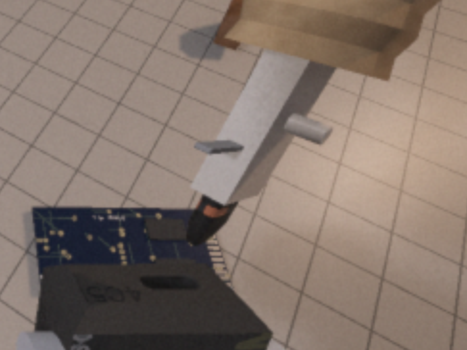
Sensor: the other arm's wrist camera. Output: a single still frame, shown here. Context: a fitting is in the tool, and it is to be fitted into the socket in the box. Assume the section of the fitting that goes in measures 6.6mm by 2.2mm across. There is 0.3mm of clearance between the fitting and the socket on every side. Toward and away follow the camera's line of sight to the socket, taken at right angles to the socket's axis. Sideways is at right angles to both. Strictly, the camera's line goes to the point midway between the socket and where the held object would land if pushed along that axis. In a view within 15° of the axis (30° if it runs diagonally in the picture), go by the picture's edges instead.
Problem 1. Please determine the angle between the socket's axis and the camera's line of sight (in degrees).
57°
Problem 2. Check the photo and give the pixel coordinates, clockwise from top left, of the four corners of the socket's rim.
(136, 274), (189, 274), (202, 288), (147, 288)
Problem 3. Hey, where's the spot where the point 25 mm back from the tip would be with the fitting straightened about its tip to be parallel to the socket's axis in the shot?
(261, 26)
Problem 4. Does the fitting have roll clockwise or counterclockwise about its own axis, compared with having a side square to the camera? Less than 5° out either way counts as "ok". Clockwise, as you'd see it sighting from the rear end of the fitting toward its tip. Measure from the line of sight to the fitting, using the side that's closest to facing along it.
clockwise
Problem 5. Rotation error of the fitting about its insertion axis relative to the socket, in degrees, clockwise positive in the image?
-33
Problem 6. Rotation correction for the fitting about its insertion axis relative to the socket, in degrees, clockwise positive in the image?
+33
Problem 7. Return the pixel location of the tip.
(196, 240)
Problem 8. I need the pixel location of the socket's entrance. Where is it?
(168, 281)
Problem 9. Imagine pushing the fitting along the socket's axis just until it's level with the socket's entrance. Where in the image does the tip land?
(180, 295)
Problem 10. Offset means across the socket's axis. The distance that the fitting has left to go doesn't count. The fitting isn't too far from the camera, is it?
No, it isn't.
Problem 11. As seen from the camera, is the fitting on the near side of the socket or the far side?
near
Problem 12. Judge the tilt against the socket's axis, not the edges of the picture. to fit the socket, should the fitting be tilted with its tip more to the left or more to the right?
right
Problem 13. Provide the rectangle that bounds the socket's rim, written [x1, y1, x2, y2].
[136, 274, 202, 288]
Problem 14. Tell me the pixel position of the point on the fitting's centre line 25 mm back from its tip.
(316, 34)
